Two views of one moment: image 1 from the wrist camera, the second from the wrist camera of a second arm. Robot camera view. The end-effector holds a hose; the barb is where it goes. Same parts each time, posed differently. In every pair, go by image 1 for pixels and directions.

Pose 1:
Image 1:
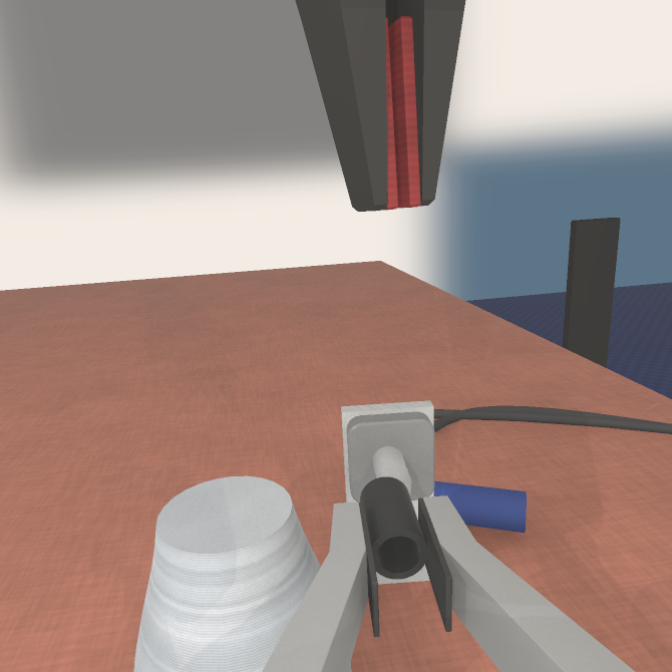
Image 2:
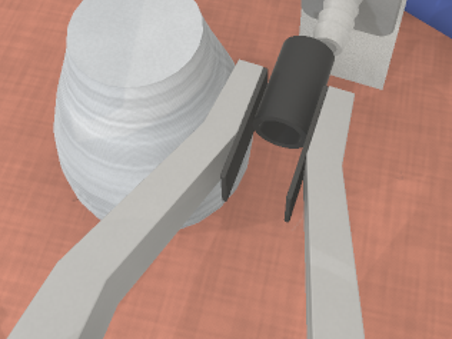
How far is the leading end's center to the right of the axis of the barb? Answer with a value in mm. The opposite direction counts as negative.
-4.3
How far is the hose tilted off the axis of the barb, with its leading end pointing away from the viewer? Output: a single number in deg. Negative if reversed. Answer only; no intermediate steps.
0
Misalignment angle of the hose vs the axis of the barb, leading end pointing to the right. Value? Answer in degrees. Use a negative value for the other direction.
0

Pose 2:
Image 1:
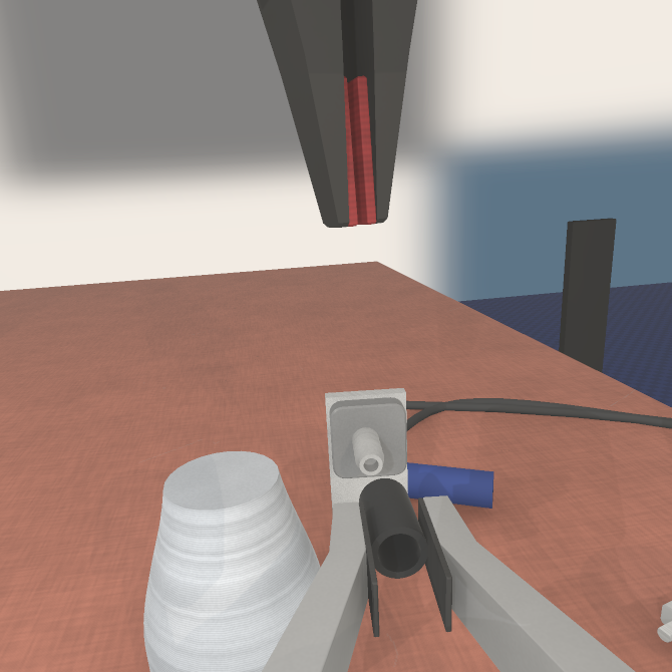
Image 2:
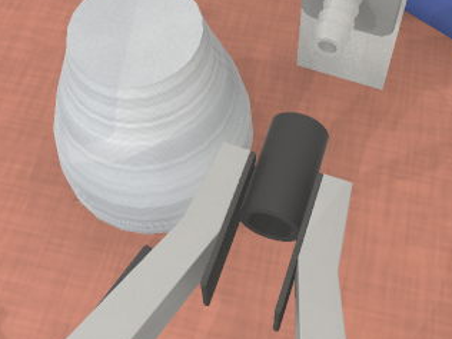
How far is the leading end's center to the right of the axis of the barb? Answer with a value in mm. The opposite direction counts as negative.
+1.4
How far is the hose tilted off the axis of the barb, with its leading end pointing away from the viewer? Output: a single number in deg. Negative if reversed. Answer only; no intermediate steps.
+2
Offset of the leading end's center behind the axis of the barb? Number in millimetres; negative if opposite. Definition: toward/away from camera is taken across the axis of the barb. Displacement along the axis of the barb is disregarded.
-3.8
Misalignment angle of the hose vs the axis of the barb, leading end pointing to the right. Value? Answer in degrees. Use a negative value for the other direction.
-2

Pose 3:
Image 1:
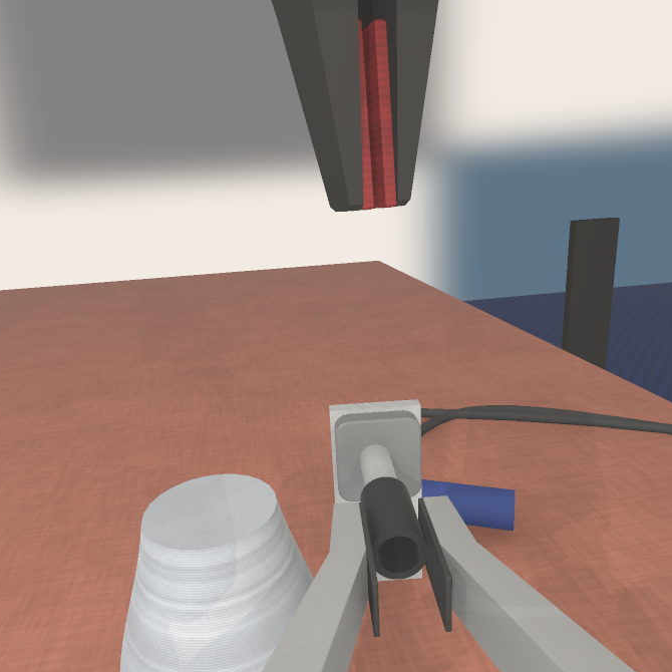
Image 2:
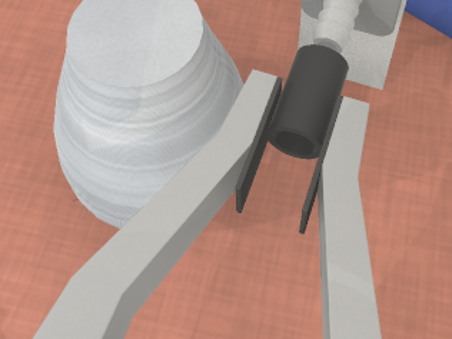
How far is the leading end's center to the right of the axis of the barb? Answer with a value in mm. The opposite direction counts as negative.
0.0
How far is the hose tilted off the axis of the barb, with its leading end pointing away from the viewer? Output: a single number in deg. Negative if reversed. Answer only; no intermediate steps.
0
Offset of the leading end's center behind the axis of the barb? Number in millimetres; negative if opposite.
0.0
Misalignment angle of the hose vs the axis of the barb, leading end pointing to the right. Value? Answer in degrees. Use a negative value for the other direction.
0

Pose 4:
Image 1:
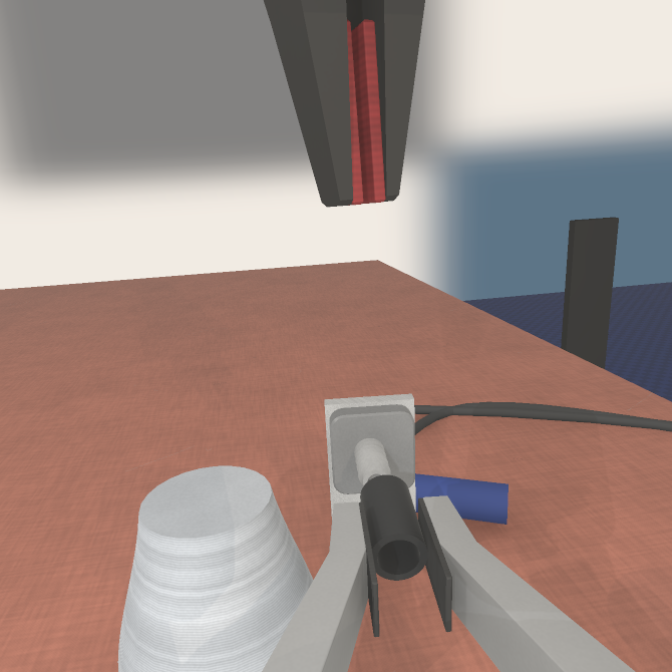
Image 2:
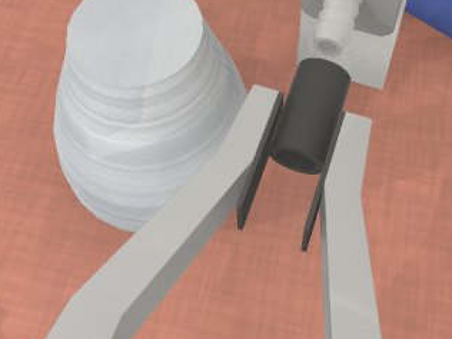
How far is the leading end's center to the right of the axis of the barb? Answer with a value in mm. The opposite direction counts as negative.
+1.6
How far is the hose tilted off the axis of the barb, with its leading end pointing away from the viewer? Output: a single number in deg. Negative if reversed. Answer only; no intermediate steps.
-4
